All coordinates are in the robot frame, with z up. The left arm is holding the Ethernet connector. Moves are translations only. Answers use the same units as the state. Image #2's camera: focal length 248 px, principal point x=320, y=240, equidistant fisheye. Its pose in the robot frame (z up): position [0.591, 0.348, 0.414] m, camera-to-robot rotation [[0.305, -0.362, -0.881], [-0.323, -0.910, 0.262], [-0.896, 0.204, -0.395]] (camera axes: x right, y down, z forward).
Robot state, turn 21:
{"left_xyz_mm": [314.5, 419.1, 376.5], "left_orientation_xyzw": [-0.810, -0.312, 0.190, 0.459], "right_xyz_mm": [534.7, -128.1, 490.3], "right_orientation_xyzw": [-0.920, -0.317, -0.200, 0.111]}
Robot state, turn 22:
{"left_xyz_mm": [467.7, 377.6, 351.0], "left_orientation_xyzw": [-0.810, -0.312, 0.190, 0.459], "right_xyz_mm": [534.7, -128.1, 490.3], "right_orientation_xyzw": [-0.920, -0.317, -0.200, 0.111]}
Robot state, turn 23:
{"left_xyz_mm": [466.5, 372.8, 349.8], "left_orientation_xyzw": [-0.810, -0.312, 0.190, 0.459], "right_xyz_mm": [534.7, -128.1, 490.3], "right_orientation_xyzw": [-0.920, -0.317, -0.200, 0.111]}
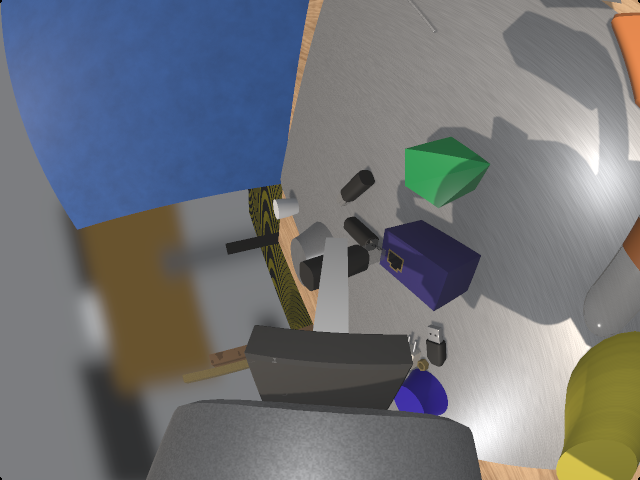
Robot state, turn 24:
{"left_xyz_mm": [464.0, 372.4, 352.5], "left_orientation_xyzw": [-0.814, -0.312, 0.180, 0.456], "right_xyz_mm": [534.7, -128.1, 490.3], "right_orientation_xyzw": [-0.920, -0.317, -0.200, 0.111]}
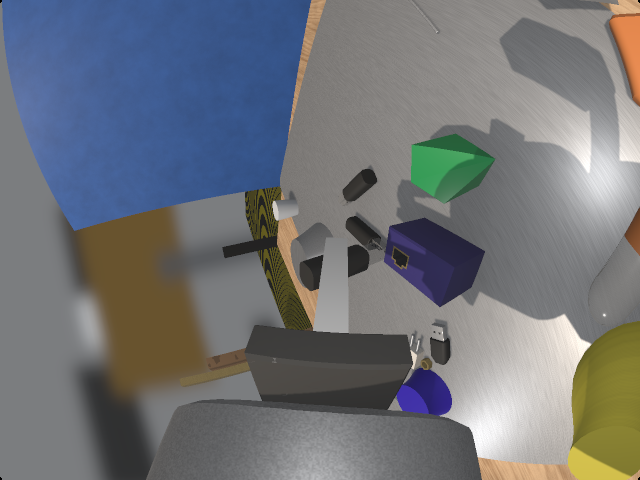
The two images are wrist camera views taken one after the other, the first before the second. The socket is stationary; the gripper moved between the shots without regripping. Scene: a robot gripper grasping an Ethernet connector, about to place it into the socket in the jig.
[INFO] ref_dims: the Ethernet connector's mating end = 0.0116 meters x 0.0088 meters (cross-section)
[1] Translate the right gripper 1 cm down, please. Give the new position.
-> [534.7, -128.1, 480.3]
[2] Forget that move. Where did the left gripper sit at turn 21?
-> [314.5, 419.1, 376.5]
